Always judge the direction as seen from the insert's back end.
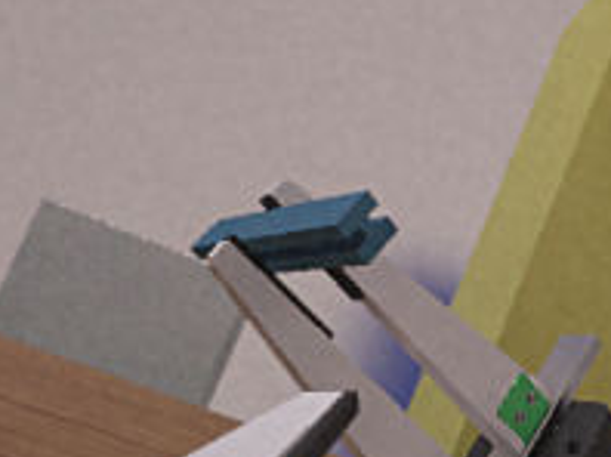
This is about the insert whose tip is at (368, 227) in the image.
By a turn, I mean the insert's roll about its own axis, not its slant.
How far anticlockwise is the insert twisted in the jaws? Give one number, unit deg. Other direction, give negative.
+3
